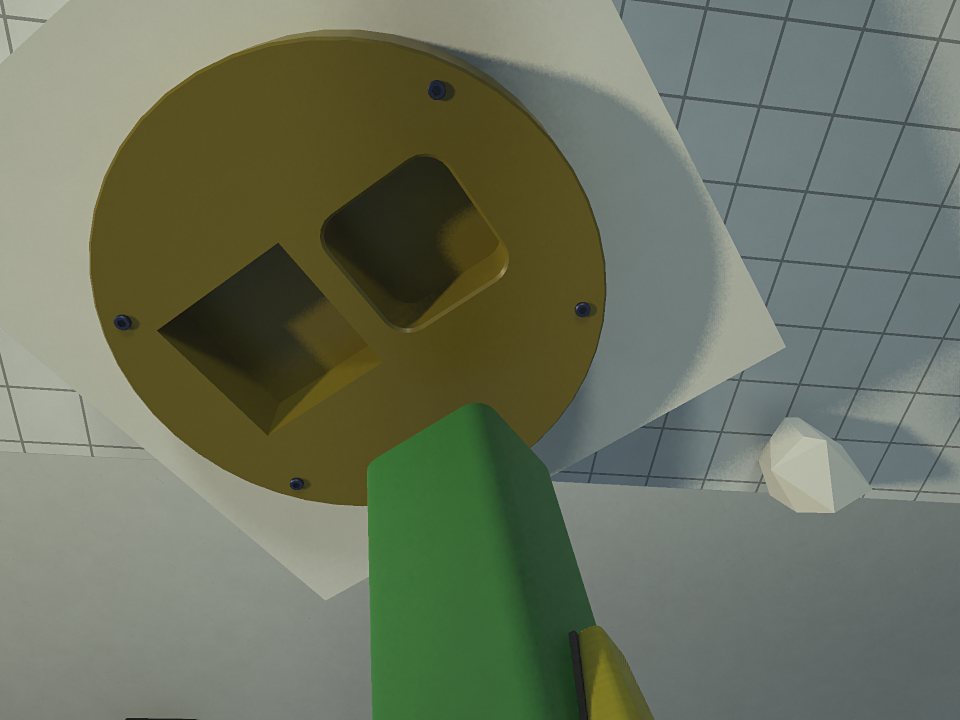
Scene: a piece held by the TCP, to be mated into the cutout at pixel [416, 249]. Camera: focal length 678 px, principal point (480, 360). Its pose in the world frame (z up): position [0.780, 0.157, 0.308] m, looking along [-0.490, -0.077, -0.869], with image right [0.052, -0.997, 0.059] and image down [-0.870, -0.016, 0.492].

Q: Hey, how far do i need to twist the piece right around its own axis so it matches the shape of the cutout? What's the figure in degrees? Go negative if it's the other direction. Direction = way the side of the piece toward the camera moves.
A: 0
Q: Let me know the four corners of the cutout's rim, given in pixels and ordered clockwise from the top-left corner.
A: (312, 232), (432, 145), (515, 265), (402, 338)
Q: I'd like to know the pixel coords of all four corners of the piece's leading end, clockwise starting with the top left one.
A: (362, 467), (479, 396), (551, 474), (443, 533)
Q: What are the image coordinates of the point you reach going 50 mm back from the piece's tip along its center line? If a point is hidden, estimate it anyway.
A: (488, 638)
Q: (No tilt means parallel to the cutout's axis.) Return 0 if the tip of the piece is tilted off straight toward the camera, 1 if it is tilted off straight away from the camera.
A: 0
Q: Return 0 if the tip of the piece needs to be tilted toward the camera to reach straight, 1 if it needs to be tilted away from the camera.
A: 1
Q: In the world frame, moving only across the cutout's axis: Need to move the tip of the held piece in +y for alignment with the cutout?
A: yes
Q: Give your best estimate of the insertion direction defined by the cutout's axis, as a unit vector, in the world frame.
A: [0.00, 0.00, -1.00]
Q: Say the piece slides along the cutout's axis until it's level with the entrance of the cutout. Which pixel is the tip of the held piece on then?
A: (455, 387)
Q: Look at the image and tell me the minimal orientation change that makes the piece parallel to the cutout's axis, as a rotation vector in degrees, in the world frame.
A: [-5, 7, 0]
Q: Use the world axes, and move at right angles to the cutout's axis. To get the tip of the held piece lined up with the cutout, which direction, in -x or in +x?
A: +x
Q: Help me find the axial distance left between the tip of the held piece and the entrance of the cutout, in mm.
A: 43.5 mm
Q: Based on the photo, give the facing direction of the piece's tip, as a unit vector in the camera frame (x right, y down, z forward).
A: [-0.15, -0.60, 0.79]
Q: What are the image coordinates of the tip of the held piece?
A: (459, 470)
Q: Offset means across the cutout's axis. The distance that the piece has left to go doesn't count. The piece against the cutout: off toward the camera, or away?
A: away
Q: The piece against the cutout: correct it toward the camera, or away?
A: toward the camera
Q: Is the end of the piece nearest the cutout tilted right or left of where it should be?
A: left
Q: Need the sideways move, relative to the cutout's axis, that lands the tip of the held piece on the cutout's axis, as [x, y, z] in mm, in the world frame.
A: [47.8, 13.3, 0.0]
